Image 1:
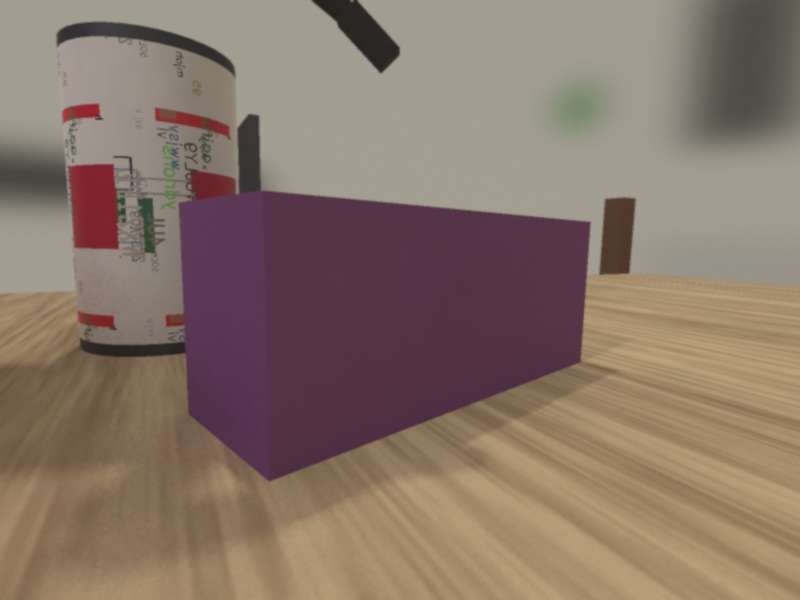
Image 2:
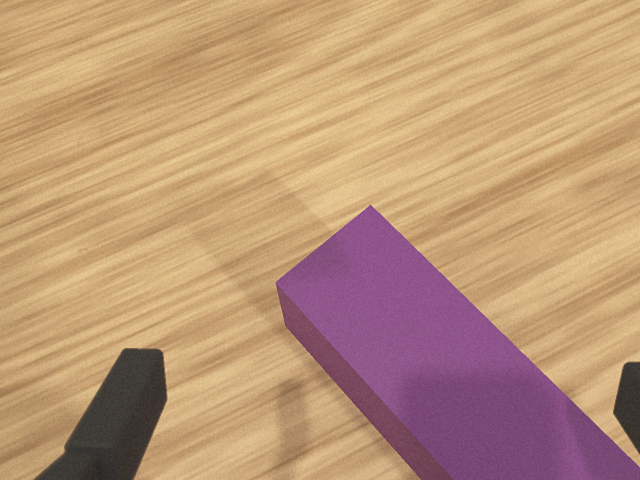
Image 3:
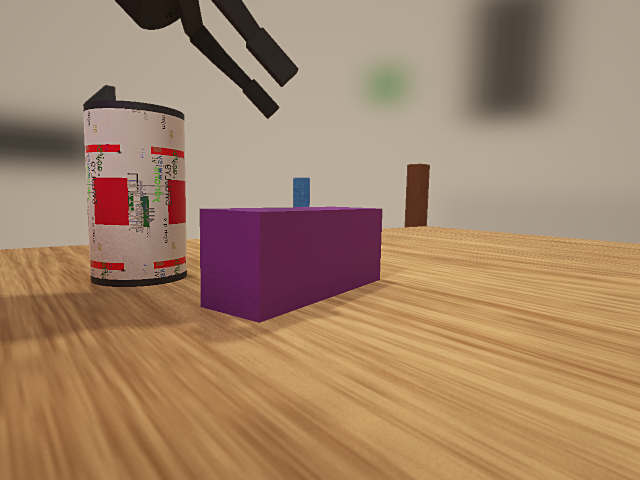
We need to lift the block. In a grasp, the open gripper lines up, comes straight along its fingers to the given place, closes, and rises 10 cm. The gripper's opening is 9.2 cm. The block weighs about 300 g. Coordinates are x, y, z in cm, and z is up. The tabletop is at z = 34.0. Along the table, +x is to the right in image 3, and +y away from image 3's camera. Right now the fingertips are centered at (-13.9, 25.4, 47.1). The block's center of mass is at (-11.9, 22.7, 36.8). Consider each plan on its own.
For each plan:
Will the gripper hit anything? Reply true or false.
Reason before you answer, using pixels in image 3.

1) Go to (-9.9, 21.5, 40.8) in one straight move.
Path of the gripper's tip: (280, 99) to (337, 189)
Height above the table: 13.1 cm to 6.8 cm
Nothing is in the way.
Answer: false

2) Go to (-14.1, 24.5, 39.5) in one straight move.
Path of the gripper's tip: (280, 99) to (275, 207)
Height above the table: 13.1 cm to 5.5 cm
After 5.1 cm, the body of the gripper hits the can at (134, 102).
Answer: true
